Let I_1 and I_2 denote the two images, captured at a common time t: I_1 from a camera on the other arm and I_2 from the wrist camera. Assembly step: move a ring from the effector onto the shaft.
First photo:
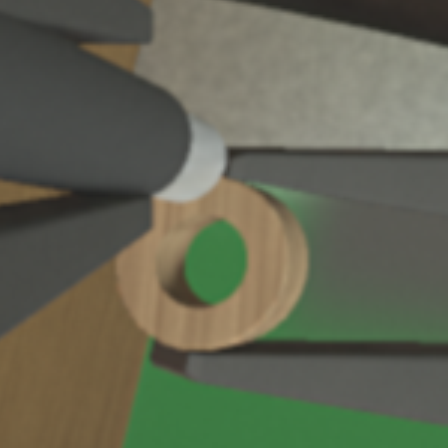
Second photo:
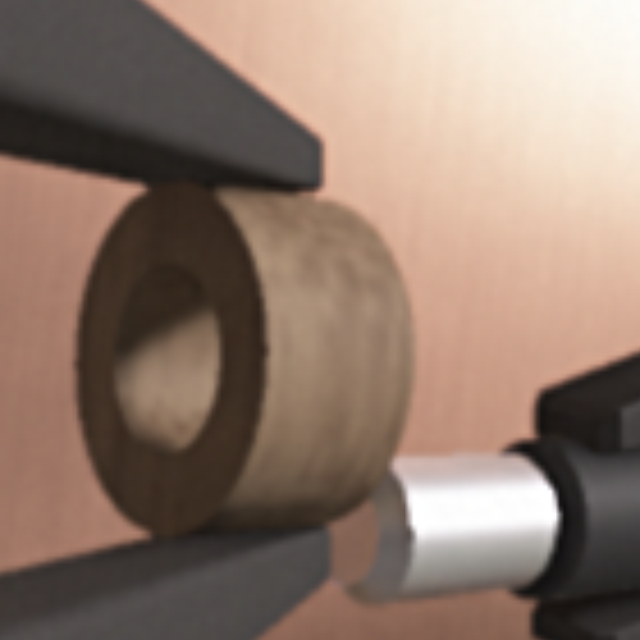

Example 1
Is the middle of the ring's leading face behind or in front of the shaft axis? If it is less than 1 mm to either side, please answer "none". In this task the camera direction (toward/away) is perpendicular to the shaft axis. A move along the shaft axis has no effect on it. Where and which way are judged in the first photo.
In front
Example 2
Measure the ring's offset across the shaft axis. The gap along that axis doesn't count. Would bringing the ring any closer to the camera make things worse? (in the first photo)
Yes
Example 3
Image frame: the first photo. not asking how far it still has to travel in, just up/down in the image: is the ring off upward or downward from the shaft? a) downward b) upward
a
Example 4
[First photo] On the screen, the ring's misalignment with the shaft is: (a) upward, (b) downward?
(b) downward
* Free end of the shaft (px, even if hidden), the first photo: x=187, y=159
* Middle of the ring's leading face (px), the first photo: x=201, y=261
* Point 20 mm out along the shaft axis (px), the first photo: x=232, y=174
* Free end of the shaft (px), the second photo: x=347, y=533
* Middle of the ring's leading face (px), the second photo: x=314, y=362
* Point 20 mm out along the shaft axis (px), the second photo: x=88, y=554
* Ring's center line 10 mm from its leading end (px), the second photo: x=185, y=358
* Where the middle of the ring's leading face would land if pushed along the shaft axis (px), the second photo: x=376, y=364
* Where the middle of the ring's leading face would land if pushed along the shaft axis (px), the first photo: x=188, y=260
